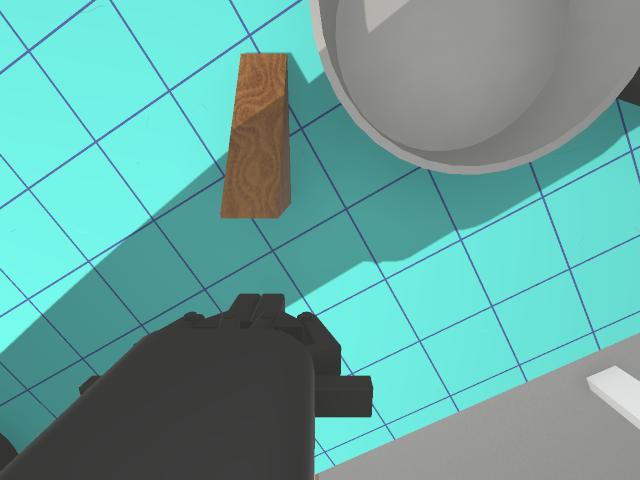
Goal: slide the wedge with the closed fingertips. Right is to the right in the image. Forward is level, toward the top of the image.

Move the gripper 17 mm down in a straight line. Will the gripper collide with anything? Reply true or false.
false
